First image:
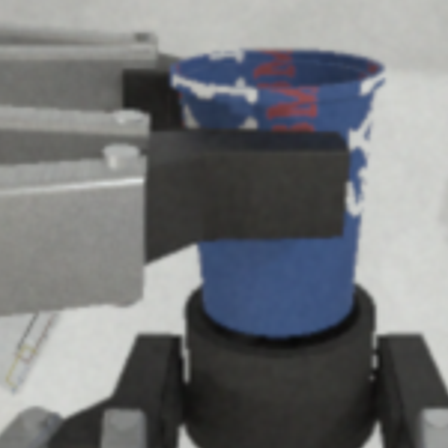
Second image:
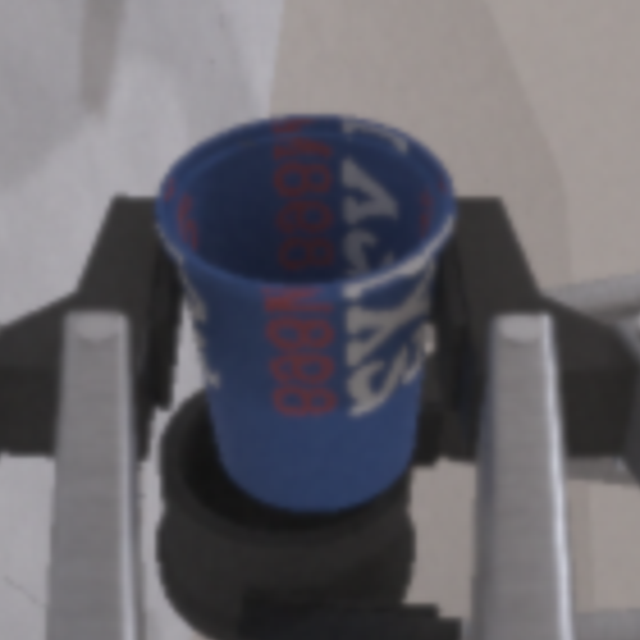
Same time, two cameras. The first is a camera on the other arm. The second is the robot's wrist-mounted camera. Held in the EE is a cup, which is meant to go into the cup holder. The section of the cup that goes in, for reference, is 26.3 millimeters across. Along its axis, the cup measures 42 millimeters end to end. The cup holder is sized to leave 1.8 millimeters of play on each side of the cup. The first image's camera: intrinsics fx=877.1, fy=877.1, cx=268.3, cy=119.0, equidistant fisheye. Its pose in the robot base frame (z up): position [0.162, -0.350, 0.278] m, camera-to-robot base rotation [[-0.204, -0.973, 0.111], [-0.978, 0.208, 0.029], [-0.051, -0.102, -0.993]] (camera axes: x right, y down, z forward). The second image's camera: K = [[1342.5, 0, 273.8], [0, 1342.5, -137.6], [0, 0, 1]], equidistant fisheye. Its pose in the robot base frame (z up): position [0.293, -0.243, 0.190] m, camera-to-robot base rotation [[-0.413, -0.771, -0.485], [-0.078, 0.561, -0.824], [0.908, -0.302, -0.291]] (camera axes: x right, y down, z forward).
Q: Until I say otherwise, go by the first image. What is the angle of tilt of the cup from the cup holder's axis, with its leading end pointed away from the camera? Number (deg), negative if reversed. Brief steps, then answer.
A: Leading end at (277, 300)
30 mm back along its center line: (277, 138)
If it were straight, that would be at (278, 140)
The difference has a component of 2.6 px away from the camera
At about 1.88 px/mm, that's 2.6 / 1.88 = 1.4 mm
Its rear end leans asin(1.4 / 30) = 3° that way, so its leading end points toward the camera
Answer: -3
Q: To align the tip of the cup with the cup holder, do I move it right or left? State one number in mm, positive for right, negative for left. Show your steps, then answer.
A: Leading end at (277, 300), cup holder at (280, 306)
Gap along the axis ≈ 3.6 mm
Pushed straight in, it lands at (277, 318)
Its miss has a component of 2.3 px left
Scale that way ≈ 5.5 px/mm
Offset = 2.3 / 5.5 = 0.4 mm
Answer: 0.4
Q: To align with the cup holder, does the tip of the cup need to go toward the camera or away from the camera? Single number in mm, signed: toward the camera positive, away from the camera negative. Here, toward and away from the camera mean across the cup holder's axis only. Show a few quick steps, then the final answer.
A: The first image: leading end at (277, 300), cup holder at (280, 306)
The second image: leading end at (316, 438), cup holder at (285, 451)
Let g be the gap along the axis, d the offset away from the first image's camera, and s the offset to the right in the first image
s ≈ -0.4 mm
In the first image it looks 1.1 mm out along the axis: 0.87 g + 0.49 d = 1.1
In the second image it looks 4.1 mm across the axis (right is positive): -0.99 d + 0.12 s = 4.1
Solving: g = 3.6 mm, d = -4.2 mm
Answer: -4.2
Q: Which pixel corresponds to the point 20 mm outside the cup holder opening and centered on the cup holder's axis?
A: (280, 207)
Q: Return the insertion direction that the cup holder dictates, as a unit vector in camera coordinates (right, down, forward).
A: [0.00, 0.96, 0.29]
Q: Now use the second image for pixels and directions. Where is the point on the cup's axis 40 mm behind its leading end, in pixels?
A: (305, 209)
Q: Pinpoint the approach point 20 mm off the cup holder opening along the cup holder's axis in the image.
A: (286, 348)
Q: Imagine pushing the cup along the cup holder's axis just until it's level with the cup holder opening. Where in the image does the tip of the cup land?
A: (315, 456)
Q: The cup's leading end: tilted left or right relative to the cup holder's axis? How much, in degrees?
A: Right, 3 degrees
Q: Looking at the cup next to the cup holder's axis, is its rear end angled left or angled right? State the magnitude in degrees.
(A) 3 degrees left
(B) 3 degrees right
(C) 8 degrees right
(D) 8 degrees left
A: A
